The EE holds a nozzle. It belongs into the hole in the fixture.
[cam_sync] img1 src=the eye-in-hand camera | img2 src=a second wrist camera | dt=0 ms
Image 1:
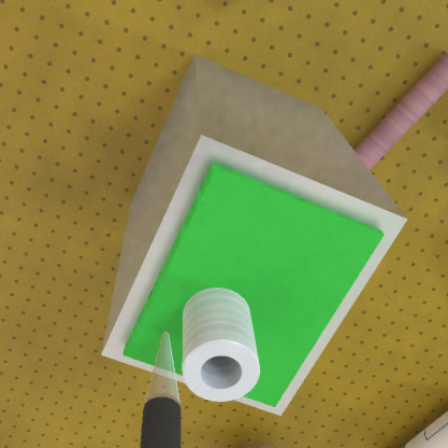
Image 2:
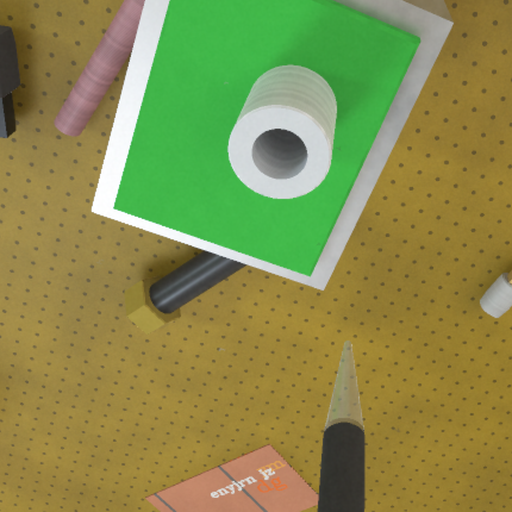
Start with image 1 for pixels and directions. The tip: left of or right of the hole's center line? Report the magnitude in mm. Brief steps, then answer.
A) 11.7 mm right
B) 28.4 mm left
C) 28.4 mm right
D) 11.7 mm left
Tip at (165,333), hole at (221,372)
Gap along the axis ≈ 20.5 mm
Pushed straight in, it lands at (168,278)
Its miss has a component of 50.0 px left
Scale that way ≈ 4.27 px/mm
Offset = 50.0 / 4.27 = 11.7 mm
Final answer: D

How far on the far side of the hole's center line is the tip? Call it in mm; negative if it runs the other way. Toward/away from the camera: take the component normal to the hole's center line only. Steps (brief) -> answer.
Image 1: tip at (165,333), hole at (221,372)
Image 2: tip at (347,343), hole at (279,154)
Let g be the gap along the axis, d the offset away from image 1's camera, and s the offset to the right in image 1
s ≈ -11.7 mm
In image 1 it looks -7.9 mm out along the axis: 0.65 g + 0.76 d + 0.05 s = -7.9
In image 2 it looks 28.4 mm out along the axis: 0.44 g - 0.85 d + 0.3 s = 28.4
Solving: g = 20.3 mm, d = -27.0 mm
Final answer: -27.0
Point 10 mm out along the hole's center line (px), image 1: (223,402)
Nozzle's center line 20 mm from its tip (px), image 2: (344,434)
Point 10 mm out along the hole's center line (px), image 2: (272,179)
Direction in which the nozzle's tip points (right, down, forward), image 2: [0.01, -0.49, 0.87]
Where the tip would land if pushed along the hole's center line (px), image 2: (350,274)

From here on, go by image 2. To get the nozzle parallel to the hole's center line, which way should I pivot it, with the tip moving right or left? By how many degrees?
0°
